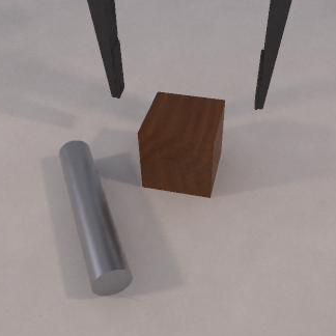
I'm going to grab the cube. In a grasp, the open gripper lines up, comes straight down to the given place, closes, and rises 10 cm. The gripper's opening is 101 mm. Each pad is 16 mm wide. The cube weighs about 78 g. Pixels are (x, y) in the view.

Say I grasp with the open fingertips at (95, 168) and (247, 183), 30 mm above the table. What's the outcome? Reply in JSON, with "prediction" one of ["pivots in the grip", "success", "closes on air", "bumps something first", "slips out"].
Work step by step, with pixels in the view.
Way in: clear.
Between the pads: nothing. They close 4 mm to the side of it.
Answer: {"prediction": "closes on air"}
